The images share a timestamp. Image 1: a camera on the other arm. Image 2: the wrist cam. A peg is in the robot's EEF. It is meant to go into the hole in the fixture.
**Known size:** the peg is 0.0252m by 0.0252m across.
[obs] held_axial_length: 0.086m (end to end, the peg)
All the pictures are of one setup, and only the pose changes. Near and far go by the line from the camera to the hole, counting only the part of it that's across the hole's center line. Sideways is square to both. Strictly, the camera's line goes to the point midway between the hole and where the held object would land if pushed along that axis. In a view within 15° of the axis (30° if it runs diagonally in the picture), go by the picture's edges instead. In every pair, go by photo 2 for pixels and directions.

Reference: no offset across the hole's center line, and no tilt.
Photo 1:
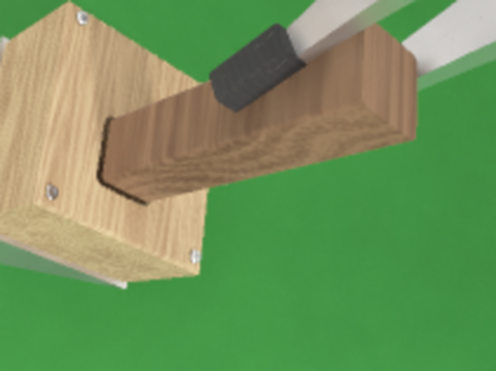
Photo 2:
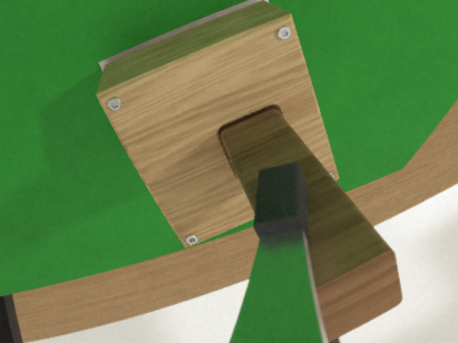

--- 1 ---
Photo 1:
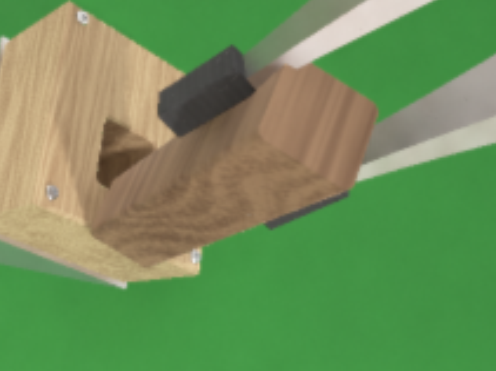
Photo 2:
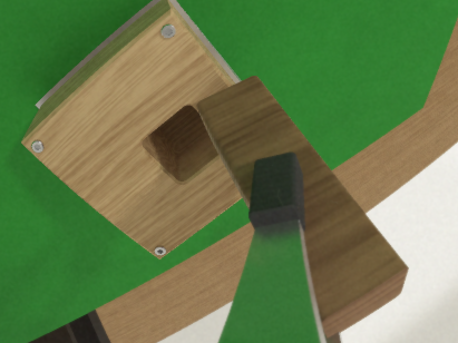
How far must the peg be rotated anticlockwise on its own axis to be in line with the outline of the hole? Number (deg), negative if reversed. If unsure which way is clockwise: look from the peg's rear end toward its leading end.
+16.7
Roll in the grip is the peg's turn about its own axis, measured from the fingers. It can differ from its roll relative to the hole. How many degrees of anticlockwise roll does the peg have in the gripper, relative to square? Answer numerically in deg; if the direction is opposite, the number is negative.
+0.7
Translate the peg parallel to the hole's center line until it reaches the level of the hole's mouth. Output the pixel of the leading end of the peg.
[231, 106]

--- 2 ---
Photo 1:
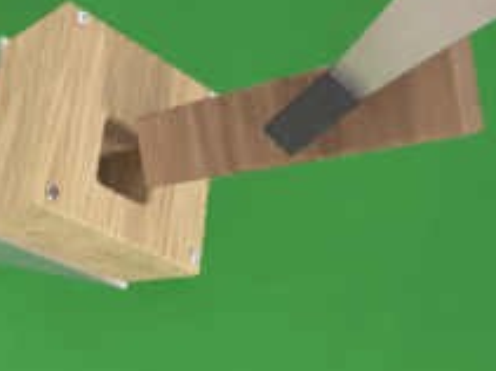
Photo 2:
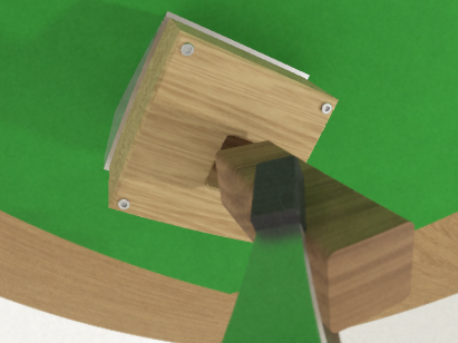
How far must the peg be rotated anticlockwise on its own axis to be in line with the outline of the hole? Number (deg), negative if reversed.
-29.2
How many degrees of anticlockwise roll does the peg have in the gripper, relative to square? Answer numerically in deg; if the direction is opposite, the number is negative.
-18.0
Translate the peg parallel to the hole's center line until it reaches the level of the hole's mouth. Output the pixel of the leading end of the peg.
[239, 161]
